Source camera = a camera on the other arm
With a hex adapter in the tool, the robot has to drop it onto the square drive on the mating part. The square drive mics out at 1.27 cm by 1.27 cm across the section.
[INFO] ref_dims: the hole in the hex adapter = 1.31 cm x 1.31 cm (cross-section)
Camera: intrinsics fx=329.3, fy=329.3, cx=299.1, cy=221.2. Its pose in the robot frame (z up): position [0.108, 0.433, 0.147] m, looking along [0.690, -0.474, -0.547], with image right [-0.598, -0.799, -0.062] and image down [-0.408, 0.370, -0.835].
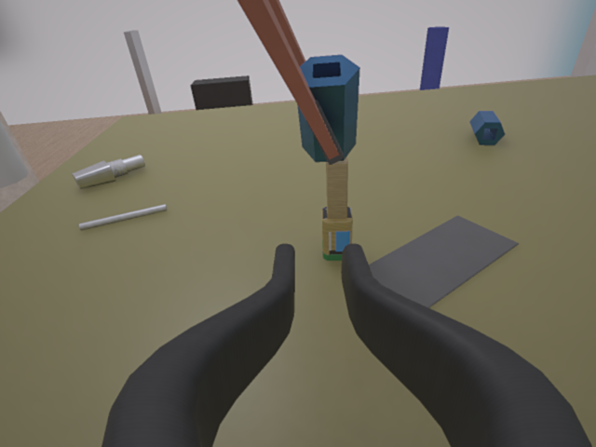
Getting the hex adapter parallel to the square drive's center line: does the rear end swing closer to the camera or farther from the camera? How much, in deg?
Farther, 20°
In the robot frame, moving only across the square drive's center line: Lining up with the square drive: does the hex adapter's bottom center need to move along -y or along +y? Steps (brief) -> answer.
Move right ≈ 4.6 mm, along [-0.66, -0.75, 0.00]
Move farther from the camera ≈ 0.0 mm, along [0.75, -0.66, 0.00]
y: 4.6 × -0.75 + 0.0 × -0.66 = -3.4 mm
So: -y
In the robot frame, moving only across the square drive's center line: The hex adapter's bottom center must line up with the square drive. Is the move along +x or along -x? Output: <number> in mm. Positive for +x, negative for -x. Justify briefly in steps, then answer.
Move right ≈ 4.6 mm, along [-0.66, -0.75, 0.00]
Move farther from the camera ≈ 0.0 mm, along [0.75, -0.66, 0.00]
x: 4.6 × -0.66 + 0.0 × 0.75 = -3.0 mm
So: -3.0
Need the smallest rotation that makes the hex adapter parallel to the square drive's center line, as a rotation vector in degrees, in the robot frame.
[13, 15, 0]
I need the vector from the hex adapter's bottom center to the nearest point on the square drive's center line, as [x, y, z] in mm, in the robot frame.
[-3.1, -3.5, 0.0]
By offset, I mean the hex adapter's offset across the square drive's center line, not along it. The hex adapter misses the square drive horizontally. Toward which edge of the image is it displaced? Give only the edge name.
left
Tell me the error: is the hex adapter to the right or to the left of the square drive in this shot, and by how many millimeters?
To the left, 4.6 millimeters
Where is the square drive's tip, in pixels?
[336, 159]
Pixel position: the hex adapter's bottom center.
[328, 146]
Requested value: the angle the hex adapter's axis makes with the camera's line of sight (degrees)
50°
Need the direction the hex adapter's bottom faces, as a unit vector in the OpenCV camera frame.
[0.09, 0.60, 0.80]
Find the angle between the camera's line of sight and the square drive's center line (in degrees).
67°
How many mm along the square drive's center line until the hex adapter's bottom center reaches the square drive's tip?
8.6 mm
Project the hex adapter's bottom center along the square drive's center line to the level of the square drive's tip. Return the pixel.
[329, 159]
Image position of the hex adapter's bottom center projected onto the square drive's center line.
[336, 145]
